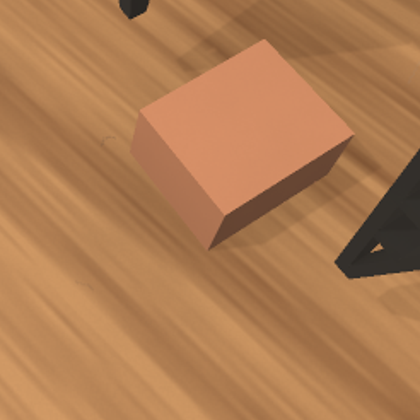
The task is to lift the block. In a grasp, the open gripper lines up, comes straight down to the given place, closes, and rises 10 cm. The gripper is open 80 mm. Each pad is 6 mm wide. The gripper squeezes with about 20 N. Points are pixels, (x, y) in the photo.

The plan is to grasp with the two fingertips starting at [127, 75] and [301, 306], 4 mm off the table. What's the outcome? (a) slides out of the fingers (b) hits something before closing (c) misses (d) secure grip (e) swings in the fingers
d
